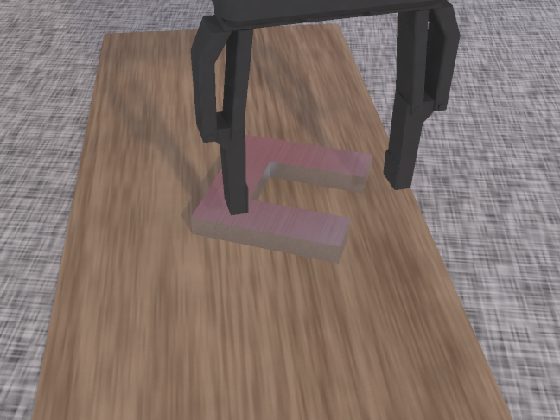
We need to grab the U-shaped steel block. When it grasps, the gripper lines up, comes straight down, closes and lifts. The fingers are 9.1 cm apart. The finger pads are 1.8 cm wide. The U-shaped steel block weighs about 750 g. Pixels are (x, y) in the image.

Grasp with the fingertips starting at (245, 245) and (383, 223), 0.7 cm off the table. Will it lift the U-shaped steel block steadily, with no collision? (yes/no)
no
